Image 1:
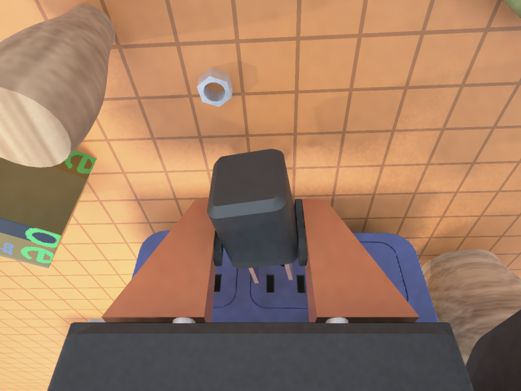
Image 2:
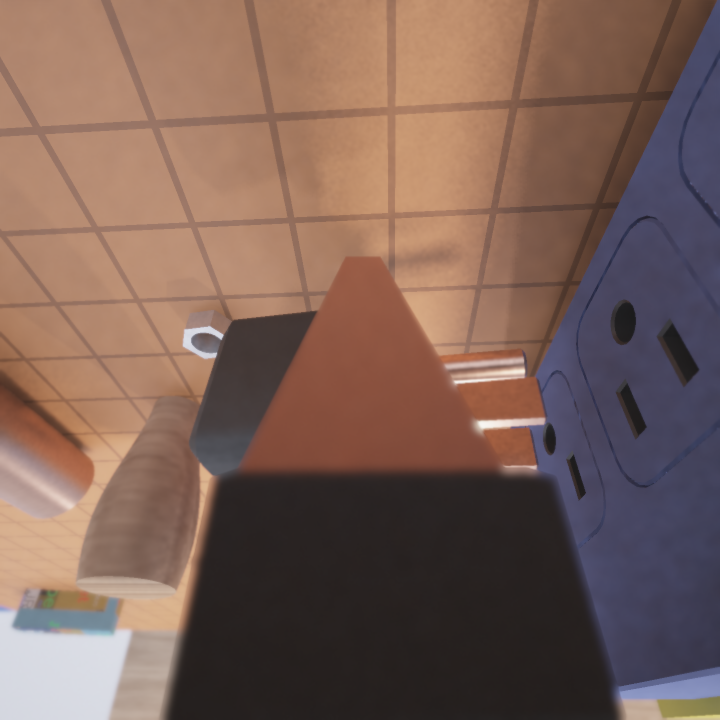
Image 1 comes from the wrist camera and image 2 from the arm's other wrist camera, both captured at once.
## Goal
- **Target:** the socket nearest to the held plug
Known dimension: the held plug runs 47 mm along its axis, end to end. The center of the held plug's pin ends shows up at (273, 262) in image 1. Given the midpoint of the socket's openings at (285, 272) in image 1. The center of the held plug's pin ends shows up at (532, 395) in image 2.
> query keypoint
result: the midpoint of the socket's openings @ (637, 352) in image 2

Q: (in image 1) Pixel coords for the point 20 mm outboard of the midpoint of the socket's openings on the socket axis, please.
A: (288, 246)
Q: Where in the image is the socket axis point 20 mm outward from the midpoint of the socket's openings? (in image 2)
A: (494, 353)
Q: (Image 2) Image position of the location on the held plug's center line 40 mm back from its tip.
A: (271, 413)
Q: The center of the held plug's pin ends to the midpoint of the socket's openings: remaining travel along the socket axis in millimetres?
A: 14.0 mm
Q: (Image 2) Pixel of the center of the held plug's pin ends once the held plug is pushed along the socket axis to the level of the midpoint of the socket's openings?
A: (629, 395)
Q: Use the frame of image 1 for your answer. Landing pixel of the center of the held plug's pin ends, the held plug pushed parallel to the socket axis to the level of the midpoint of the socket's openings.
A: (272, 279)
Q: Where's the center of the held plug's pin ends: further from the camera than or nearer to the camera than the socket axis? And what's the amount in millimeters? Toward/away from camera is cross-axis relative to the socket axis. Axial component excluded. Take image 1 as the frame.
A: Nearer, 4.0 mm
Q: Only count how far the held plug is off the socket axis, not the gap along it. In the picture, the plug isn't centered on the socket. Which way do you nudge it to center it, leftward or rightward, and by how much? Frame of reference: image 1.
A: Rightward, 5.0 mm
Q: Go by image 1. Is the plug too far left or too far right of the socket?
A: left
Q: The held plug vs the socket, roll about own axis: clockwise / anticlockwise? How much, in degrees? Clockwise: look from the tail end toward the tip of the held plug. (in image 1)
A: Anticlockwise, 0.8°
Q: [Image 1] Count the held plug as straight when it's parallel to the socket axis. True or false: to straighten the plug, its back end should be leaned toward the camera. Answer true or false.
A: true
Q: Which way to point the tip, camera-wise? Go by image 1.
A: Away from the camera.
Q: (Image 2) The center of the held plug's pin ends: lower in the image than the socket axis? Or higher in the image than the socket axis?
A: Lower
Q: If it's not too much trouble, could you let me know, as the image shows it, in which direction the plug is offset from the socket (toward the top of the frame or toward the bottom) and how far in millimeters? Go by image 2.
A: Toward the bottom of the frame, 6.0 mm
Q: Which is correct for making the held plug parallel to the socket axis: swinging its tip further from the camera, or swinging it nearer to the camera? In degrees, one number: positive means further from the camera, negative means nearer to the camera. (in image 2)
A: 11.1
